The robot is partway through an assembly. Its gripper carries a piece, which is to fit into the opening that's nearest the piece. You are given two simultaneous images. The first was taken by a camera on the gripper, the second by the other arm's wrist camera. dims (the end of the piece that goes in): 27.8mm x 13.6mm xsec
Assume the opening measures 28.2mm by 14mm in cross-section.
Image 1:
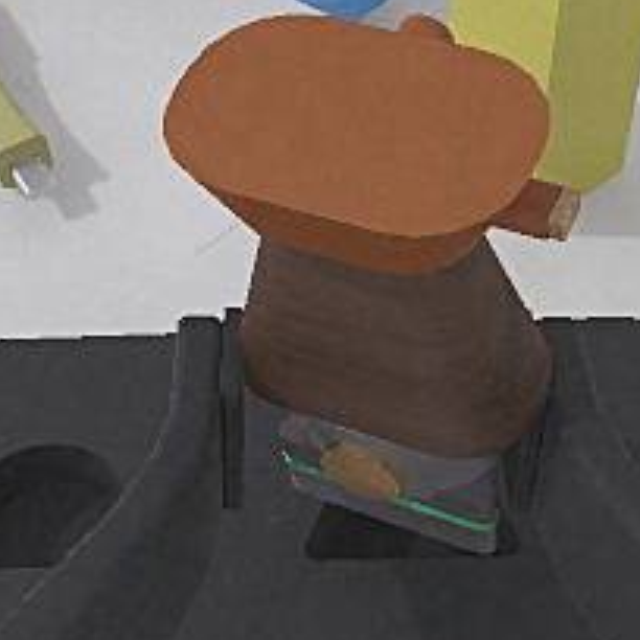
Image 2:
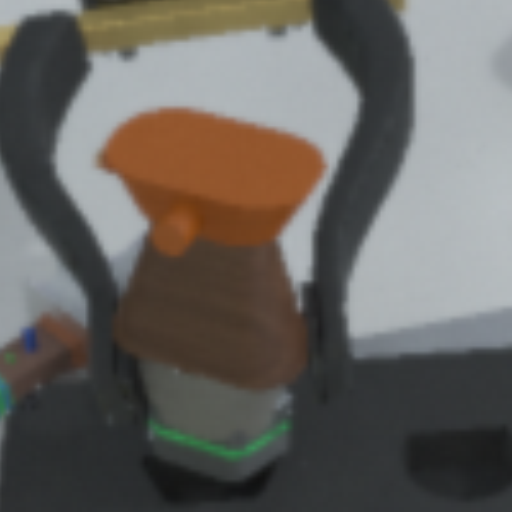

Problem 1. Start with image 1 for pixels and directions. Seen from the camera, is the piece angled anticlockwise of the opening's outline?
No
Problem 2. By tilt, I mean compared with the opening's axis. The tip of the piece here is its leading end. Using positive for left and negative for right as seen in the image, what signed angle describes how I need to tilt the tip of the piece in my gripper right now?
6°
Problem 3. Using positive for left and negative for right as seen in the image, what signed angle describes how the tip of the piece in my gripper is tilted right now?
-6°
